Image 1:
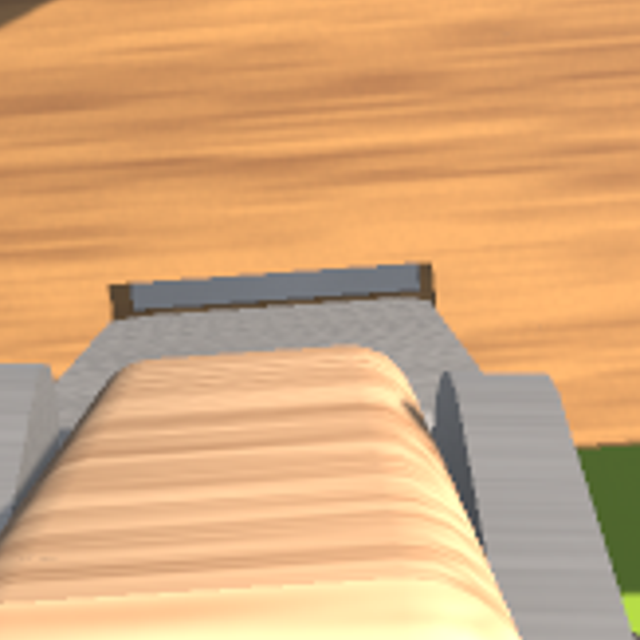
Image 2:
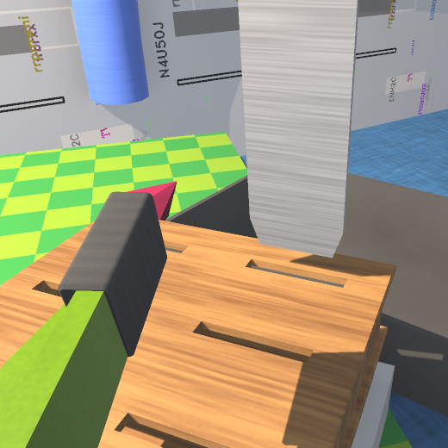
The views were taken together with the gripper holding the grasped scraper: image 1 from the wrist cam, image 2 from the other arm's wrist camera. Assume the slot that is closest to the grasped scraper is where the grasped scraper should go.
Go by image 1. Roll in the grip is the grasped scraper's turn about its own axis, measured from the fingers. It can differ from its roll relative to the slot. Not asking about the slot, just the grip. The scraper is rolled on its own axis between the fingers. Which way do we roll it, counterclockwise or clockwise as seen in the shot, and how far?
Clockwise, 4.9°
